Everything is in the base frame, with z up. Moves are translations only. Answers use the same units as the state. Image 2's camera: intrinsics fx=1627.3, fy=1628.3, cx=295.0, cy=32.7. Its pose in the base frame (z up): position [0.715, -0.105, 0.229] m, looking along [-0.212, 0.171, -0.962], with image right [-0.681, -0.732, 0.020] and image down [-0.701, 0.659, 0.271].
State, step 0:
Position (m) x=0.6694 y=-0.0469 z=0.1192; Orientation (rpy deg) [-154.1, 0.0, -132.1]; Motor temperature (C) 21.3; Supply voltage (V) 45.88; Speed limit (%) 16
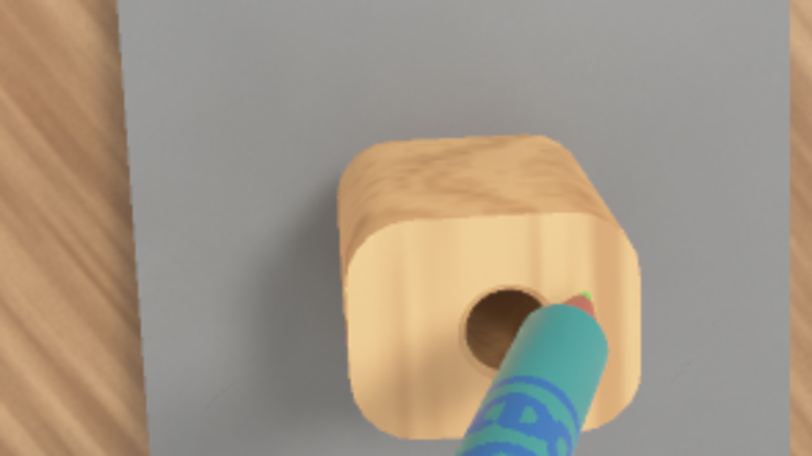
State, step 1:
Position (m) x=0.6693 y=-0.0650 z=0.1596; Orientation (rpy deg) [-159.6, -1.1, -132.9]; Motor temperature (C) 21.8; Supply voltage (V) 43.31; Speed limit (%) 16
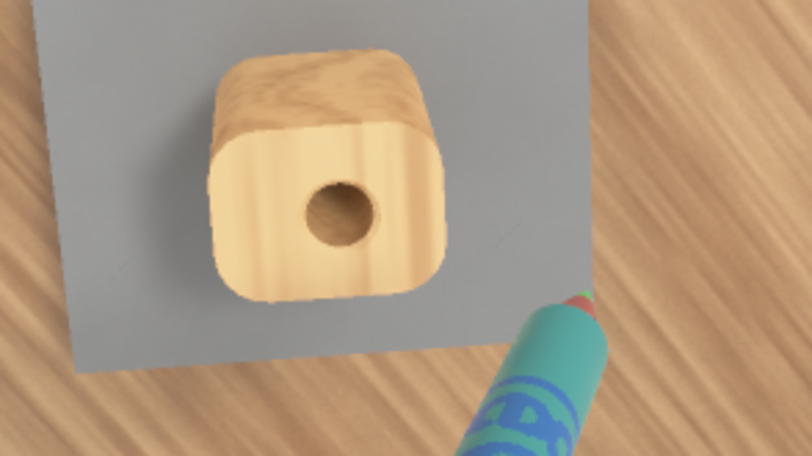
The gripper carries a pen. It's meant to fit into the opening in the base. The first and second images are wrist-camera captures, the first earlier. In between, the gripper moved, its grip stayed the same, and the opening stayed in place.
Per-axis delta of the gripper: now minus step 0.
x=-0.0001 y=-0.0181 z=0.0404
